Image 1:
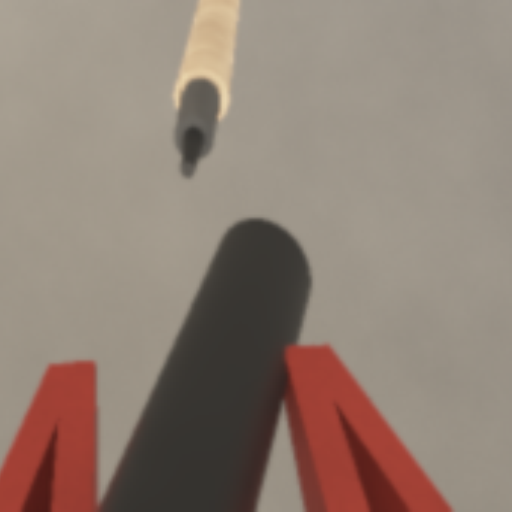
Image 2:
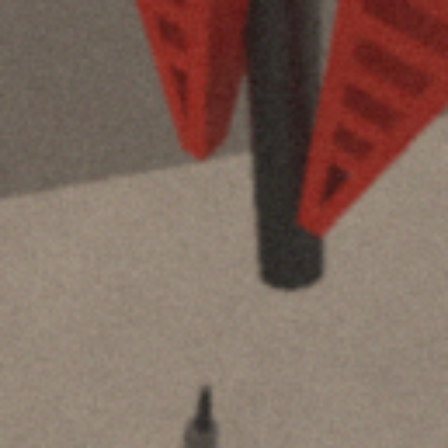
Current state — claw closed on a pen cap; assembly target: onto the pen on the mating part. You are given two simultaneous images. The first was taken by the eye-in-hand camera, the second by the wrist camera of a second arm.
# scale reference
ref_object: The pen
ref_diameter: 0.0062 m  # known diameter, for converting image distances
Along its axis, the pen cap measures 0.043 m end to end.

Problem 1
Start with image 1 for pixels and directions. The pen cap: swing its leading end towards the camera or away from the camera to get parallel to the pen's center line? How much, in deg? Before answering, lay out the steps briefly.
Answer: If it were straight, the pen cap would be seen about 28° from end-on
It's seen about 30° from end-on
Its back end leans 30 - 28 = 2° away from the camera, so its leading end points towards the camera
Final answer: 2° away

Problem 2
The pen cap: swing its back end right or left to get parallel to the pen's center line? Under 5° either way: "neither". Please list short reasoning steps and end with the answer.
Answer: Leading end at (263, 269)
20 mm back along its center line: (211, 418)
If it were straight, that would be at (263, 425)
The difference has a component of 52.5 px left
At about 13.8 px/mm, that's 52.5 / 13.8 = 3.8 mm
Its back end leans asin(3.8 / 20) = 11° that way, so its leading end points right
Final answer: Right

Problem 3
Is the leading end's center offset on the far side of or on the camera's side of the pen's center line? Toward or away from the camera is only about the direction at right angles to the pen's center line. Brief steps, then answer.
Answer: Image 1: leading end at (263, 269), pen at (187, 170)
Image 2: leading end at (291, 273), pen at (206, 387)
Let g be the gap along the axis, d the offset away from image 1's camera, and s the offset to the right in image 1
s ≈ 9.3 mm
In image 1 it looks 6.1 mm out along the axis: 0.4 g + 0.91 d - 0.08 s = 6.1
In image 2 it looks 17.3 mm out along the axis: 0.69 g - 0.56 d - 0.45 s = 17.3
Solving: g = 27.4 mm, d = -4.5 mm
Final answer: Camera's side

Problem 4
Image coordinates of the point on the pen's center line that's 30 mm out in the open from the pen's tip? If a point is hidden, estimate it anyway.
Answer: (159, 318)

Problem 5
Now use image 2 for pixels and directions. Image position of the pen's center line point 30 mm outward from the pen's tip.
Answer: (222, 240)

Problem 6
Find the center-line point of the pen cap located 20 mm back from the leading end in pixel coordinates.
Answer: (286, 144)

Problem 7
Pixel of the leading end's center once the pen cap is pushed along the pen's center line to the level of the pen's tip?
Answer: (268, 404)

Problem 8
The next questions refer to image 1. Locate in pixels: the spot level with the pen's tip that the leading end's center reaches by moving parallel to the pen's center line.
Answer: (264, 145)

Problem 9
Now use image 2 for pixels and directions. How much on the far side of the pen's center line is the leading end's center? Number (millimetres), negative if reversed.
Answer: -1.8

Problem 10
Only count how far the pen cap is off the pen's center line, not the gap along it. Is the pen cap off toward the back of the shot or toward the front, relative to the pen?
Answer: Toward the front
